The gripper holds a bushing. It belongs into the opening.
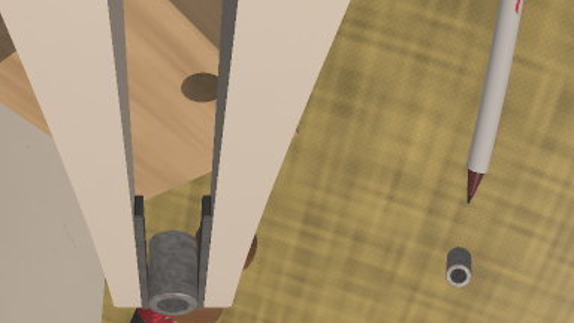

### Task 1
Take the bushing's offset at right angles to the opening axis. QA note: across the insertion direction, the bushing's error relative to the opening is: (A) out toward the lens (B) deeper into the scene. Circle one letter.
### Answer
A

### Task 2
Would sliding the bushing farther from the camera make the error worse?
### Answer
No

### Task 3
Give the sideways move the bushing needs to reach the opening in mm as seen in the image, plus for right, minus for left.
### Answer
+7.6 mm
